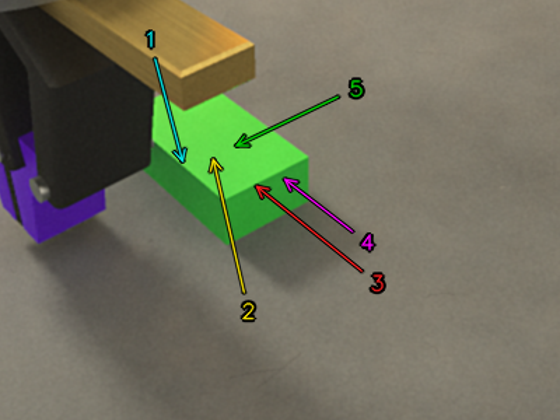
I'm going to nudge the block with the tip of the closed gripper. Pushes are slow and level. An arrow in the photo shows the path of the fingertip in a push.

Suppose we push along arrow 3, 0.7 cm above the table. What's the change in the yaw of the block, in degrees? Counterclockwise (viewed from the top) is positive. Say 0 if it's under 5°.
0
